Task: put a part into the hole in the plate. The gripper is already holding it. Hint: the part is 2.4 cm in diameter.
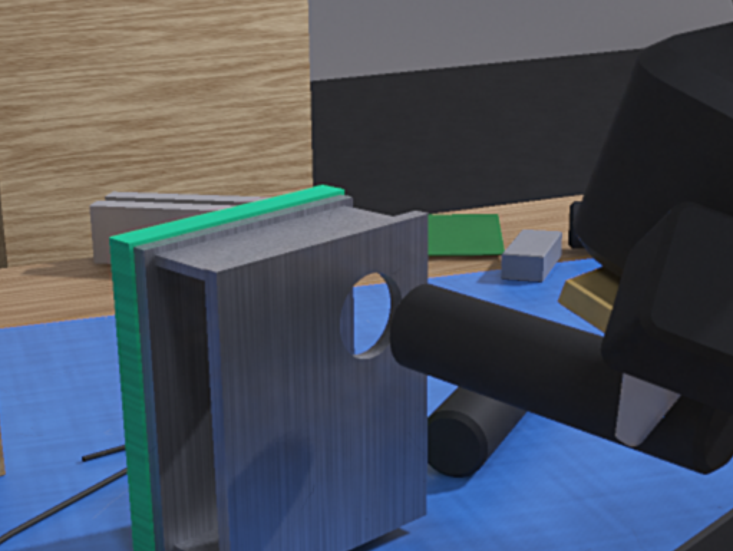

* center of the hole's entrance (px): (371,316)
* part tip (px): (413,324)
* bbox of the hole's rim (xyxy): [339, 273, 402, 358]
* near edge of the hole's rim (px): (342,307)
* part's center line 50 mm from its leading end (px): (565,374)
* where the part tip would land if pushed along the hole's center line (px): (383,315)
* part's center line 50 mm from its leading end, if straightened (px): (559,367)

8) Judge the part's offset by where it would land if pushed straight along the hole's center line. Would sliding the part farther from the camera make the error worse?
Yes

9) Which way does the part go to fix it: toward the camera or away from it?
Toward the camera, 4 mm.

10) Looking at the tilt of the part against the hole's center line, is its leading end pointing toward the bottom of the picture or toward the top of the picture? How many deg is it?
up, 1.5°

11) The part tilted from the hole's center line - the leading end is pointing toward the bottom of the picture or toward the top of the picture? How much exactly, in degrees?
up, 1.5°

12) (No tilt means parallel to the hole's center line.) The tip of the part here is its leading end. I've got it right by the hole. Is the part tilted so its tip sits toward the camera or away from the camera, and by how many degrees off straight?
Tip toward the camera, 4.3°

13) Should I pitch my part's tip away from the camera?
Yes.

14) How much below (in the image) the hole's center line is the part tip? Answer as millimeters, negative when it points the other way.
-1
